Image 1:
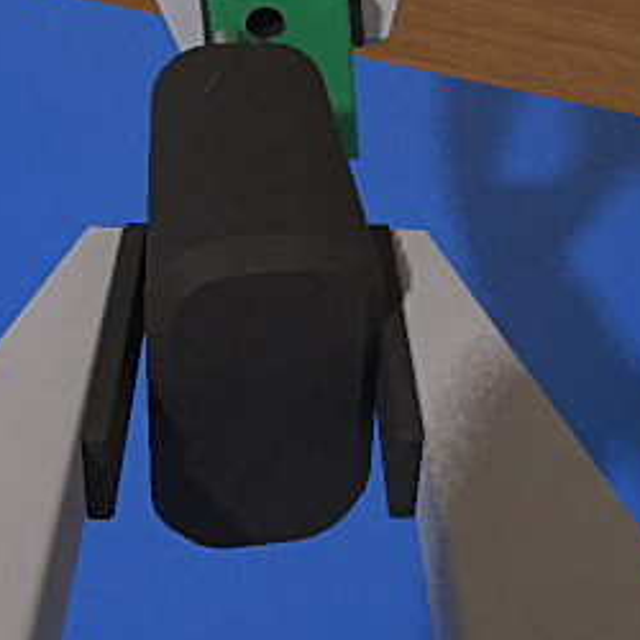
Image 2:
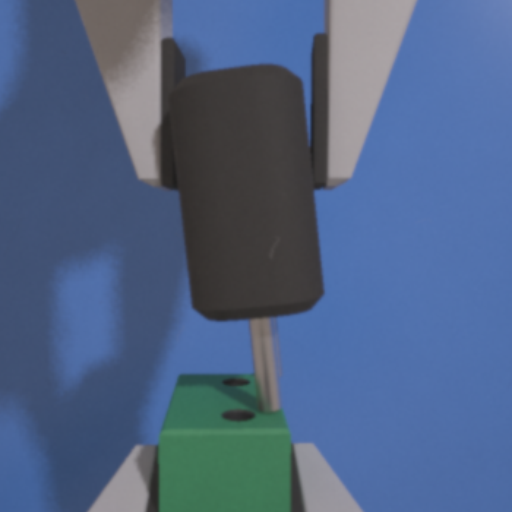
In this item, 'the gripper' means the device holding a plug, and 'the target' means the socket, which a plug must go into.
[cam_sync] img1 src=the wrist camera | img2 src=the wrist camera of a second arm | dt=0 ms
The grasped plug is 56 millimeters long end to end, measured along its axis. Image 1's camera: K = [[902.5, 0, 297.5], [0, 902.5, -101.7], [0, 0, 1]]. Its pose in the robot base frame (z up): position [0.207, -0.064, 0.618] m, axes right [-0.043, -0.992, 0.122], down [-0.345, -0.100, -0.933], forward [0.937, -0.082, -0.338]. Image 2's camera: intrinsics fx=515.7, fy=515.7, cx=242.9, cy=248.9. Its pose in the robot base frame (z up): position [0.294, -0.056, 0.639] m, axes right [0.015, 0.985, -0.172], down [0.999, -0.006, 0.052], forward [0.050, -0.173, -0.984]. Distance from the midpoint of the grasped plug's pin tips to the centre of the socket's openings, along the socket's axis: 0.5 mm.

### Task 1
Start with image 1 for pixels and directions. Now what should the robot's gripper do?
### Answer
Tilt the plug's tail end 6° to the left, pivoting on its tip. Roll it 7° anticlockwise, as seen from its tail end. Shift the plug 6.4 mm to the right and 2.2 mm nearer to the camera. Then slide it straight in.
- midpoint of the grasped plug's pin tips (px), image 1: (228, 92)
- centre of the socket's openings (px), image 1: (271, 79)
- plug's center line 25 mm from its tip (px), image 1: (241, 199)
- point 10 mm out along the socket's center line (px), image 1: (271, 117)
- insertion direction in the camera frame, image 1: [-0.02, -0.36, 0.93]
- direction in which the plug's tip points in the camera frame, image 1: [-0.14, -0.35, 0.93]
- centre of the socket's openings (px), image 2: (237, 397)
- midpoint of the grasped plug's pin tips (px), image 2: (271, 391)
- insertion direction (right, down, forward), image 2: [0.00, 1.00, 0.04]
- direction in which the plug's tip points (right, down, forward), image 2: [0.11, 0.99, 0.04]
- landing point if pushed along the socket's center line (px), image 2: (271, 394)
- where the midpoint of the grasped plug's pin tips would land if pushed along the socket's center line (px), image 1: (228, 90)
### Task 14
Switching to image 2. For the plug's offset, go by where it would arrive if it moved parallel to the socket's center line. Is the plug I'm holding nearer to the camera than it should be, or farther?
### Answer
It's farther than it should be.
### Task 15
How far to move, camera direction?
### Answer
1.6 mm toward the camera.
